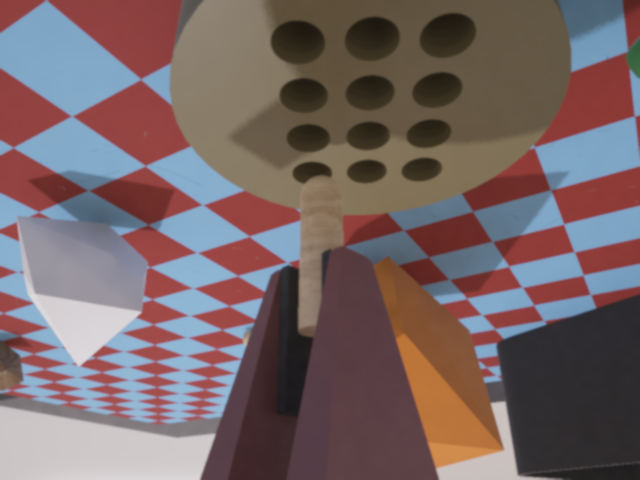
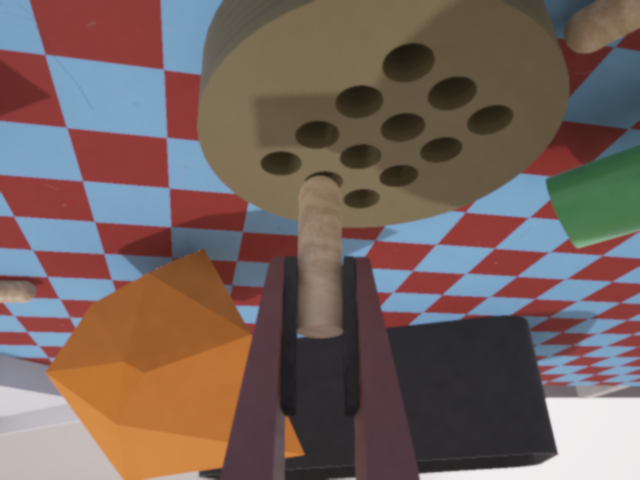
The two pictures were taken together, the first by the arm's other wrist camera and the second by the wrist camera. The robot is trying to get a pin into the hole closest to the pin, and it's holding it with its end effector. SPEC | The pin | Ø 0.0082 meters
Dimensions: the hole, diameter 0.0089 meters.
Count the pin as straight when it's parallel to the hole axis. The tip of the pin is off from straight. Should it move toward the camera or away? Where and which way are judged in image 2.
away

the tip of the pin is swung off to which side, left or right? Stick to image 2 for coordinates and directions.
right

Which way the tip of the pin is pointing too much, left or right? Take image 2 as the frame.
It points too much to the right.

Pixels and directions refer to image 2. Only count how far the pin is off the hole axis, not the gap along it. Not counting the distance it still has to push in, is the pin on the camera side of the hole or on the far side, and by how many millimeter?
On the far side, 3.6 mm.

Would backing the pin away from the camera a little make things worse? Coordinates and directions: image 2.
Yes

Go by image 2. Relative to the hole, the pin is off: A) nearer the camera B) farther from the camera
B
